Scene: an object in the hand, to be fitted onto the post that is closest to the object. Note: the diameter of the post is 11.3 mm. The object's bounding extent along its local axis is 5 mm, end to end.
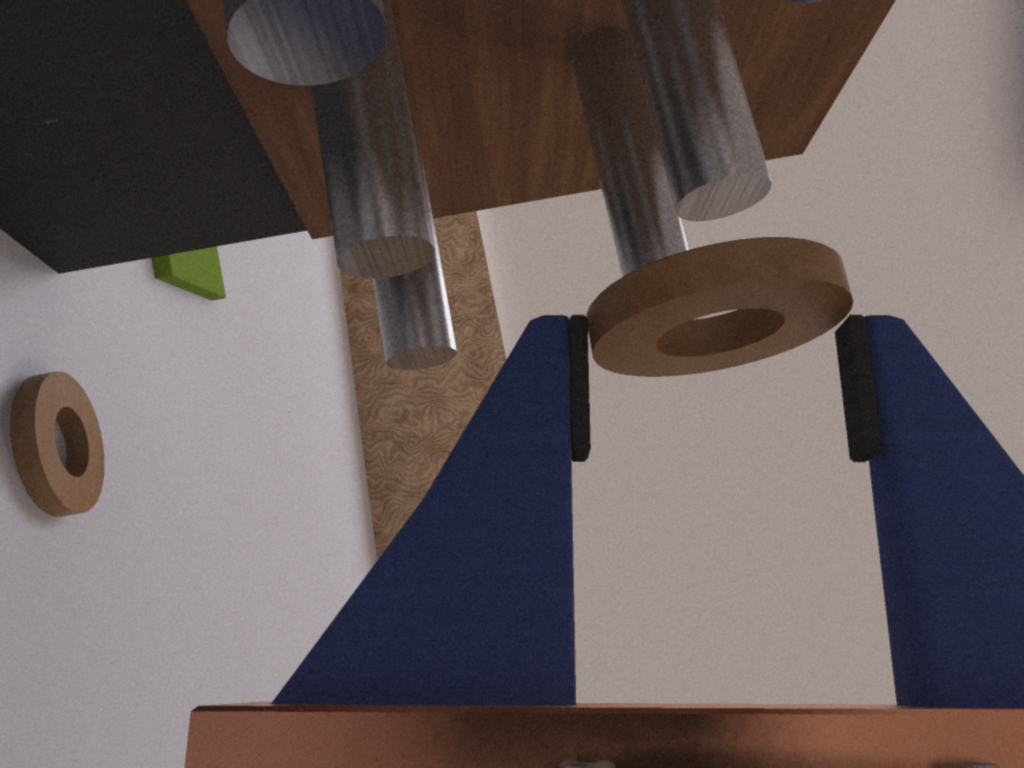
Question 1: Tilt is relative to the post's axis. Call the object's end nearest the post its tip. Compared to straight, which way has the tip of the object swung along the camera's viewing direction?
Away from the camera
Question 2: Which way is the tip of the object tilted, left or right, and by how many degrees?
Right, 2 degrees
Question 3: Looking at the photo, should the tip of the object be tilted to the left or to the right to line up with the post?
To the left.
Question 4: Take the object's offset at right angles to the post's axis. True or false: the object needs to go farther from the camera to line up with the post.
False
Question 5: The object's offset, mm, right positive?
-4 mm
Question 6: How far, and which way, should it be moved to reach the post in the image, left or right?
4 mm right
